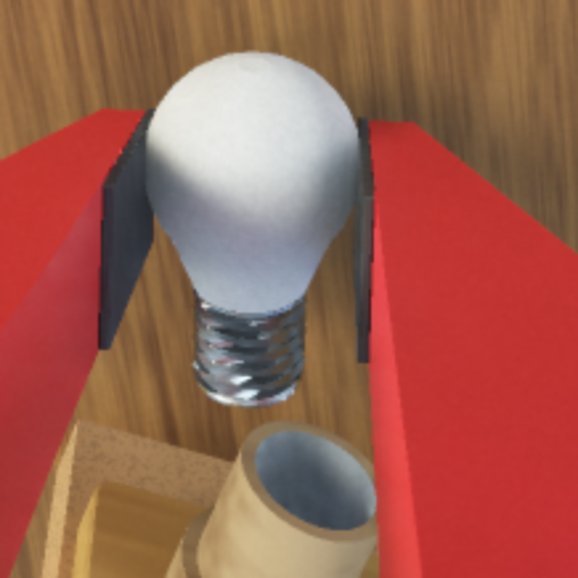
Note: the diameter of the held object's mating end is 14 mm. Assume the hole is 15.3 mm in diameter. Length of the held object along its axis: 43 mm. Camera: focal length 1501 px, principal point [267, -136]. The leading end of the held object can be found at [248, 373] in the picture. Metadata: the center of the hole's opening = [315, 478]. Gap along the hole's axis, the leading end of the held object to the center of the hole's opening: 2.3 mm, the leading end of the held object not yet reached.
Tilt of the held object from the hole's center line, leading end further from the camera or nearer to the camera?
Further
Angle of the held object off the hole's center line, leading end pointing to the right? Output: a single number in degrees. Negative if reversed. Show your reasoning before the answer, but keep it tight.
Leading end at [248, 373]
30 mm back along its center line: [252, 161]
If it were straight, that would be at [338, 173]
The difference has a component of 81.2 px to the left
At about 8.55 px/mm, that's 81.2 / 8.55 = 9.5 mm
Its rear end leans asin(9.5 / 30) = 18° that way, so its leading end points to the right
Answer: 18
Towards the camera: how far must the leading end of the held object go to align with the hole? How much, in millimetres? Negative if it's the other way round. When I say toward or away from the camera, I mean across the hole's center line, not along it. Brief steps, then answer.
Leading end at [248, 373], hole at [315, 478]
Gap along the axis ≈ 2.3 mm
Pushed straight in, it lands at [242, 388]
Its miss has a component of 45.9 px further from the camera
Scale that way ≈ 5.15 px/mm
Offset = 45.9 / 5.15 = 8.9 mm
Answer: 8.9
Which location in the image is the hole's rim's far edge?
[330, 441]
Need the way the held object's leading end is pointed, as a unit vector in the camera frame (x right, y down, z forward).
[-0.02, 0.94, 0.34]
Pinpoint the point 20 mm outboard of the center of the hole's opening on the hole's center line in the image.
[380, 343]
